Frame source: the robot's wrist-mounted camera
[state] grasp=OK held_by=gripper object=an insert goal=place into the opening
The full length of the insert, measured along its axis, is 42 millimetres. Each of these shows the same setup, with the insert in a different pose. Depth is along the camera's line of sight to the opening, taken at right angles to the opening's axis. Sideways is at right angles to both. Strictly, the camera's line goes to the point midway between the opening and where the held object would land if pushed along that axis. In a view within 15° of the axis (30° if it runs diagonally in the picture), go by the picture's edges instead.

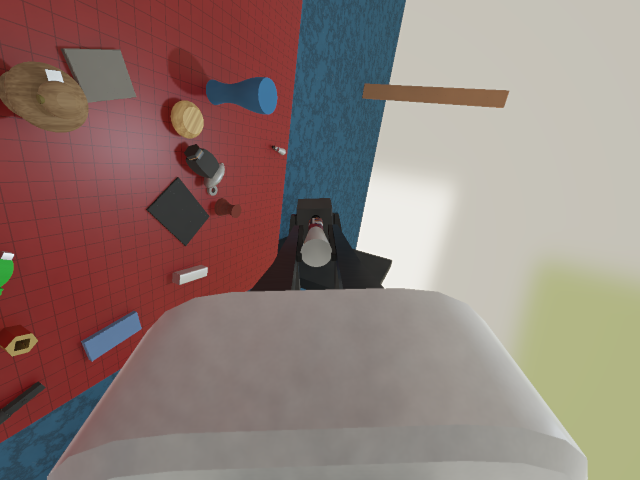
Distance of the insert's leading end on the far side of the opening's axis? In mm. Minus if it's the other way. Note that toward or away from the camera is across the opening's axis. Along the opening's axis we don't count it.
0.0
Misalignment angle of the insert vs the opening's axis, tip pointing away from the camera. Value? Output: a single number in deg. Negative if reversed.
0
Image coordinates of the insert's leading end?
(315, 220)
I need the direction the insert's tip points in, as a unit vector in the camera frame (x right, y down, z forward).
[-0.02, -0.42, 0.91]

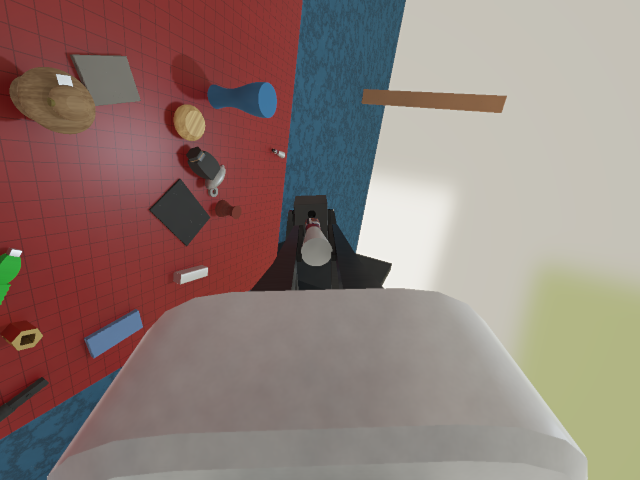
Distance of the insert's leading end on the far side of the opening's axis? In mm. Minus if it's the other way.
0.1
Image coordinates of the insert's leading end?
(311, 220)
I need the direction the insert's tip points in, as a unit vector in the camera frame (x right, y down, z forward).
[-0.08, -0.41, 0.91]

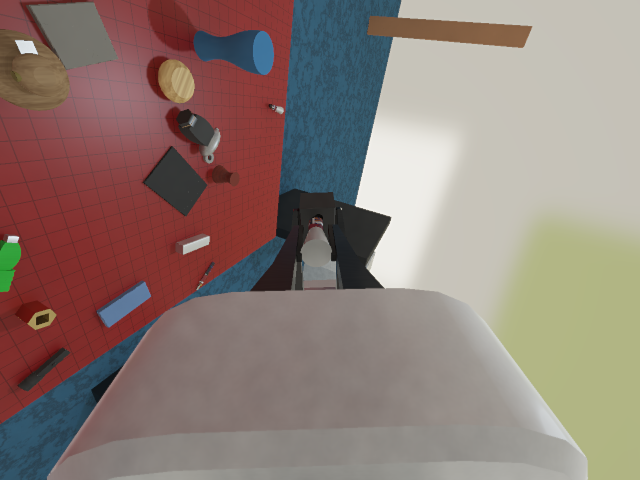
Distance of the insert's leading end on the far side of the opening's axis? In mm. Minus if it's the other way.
0.0
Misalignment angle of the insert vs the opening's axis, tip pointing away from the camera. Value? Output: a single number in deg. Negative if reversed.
10
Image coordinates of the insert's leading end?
(315, 219)
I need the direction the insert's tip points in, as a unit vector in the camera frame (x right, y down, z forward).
[-0.02, -0.43, 0.90]

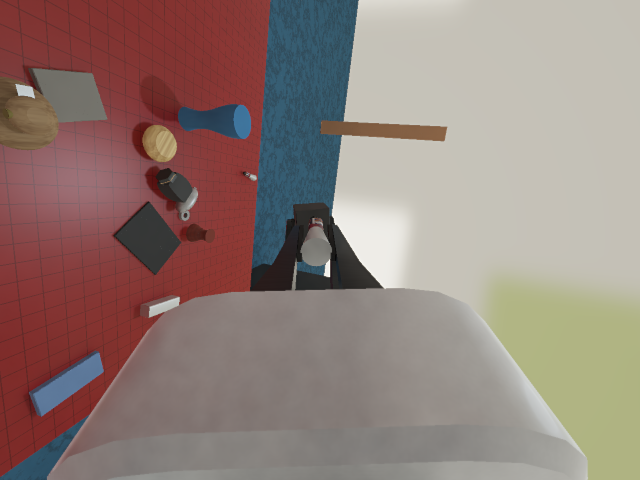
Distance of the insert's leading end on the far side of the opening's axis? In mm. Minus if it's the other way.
-1.5
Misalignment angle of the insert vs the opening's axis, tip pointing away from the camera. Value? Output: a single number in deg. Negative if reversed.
-1
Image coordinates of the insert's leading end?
(315, 220)
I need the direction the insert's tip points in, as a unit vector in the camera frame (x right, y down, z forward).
[-0.02, -0.41, 0.91]

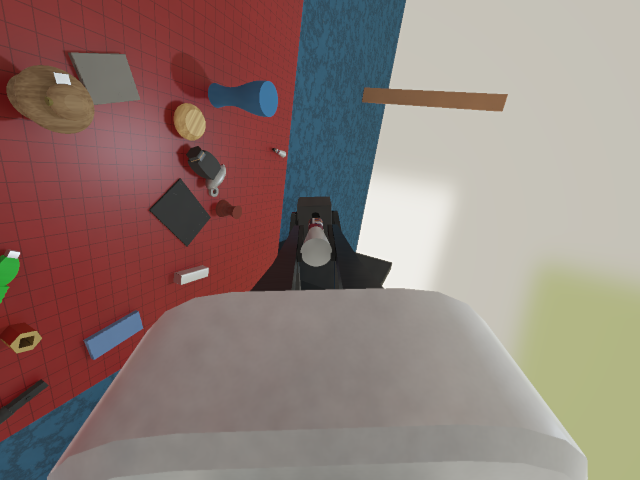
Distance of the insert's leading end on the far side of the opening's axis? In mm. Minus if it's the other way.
0.0
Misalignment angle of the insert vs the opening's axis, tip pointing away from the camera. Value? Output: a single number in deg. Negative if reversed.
0
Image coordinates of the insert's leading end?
(315, 220)
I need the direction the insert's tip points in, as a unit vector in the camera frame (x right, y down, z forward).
[-0.02, -0.41, 0.91]

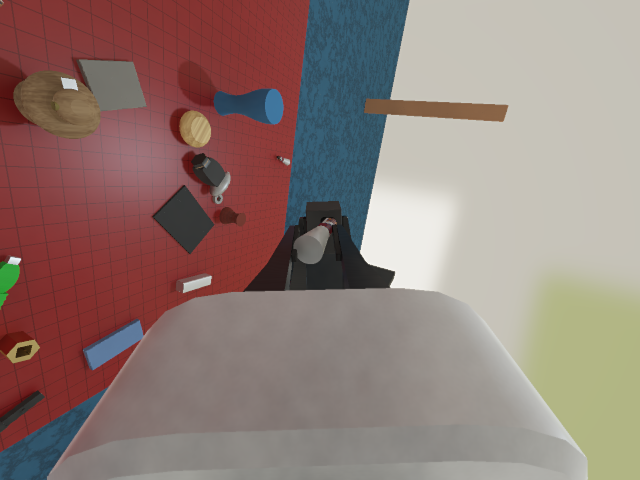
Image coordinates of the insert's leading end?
(331, 220)
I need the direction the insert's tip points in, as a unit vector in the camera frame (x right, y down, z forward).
[0.29, -0.38, 0.88]

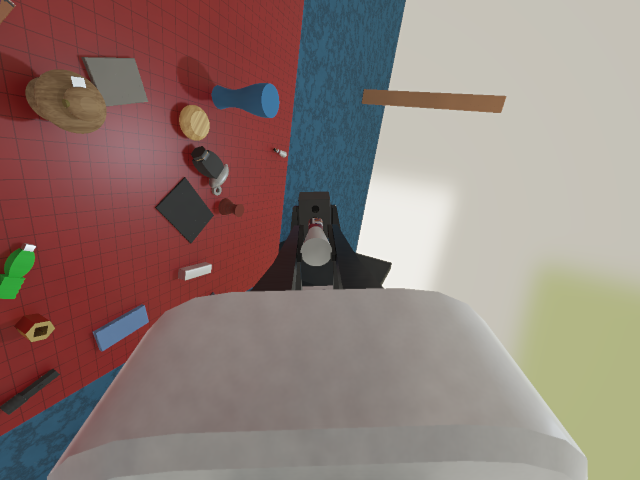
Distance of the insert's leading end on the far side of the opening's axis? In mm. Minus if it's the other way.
0.0
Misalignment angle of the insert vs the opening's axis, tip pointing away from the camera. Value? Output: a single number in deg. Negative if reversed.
0
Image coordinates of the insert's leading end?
(315, 220)
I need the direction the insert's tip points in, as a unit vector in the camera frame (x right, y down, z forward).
[-0.03, -0.41, 0.91]

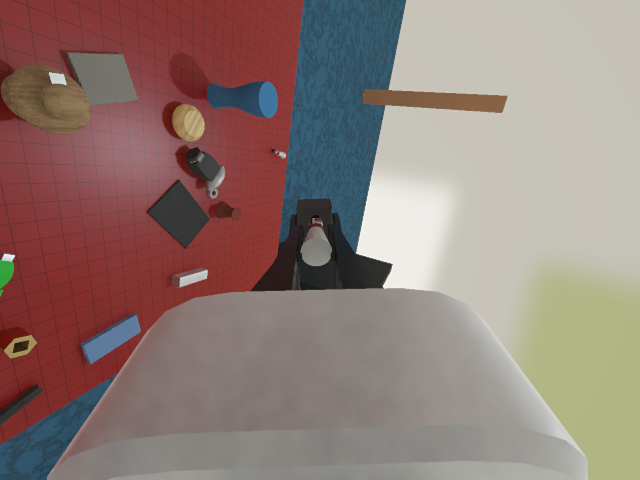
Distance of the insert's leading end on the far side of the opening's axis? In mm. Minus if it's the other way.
0.0
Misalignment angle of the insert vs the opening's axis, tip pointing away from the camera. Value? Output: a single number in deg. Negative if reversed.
0
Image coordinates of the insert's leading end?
(315, 220)
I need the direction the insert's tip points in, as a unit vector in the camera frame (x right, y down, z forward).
[-0.02, -0.41, 0.91]
